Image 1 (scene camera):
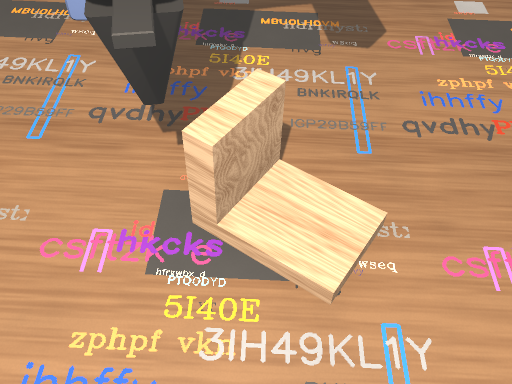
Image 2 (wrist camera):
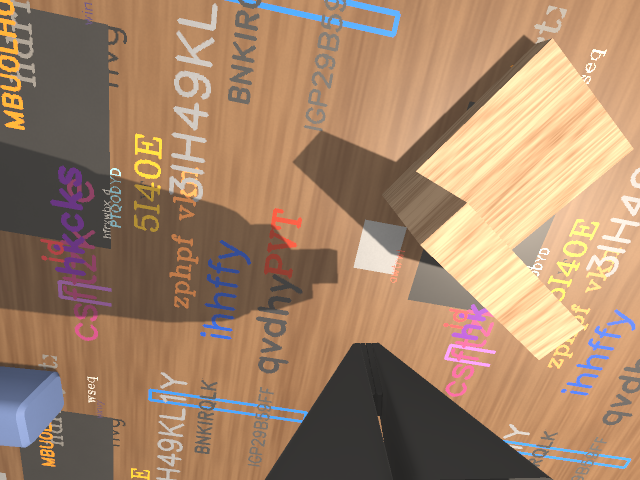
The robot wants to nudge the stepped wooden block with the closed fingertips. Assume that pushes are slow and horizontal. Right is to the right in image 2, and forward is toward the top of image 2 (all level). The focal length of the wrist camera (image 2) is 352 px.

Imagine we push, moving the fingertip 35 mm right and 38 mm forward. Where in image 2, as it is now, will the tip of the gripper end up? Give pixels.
(474, 257)

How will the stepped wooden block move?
It slides along with almost no turn.
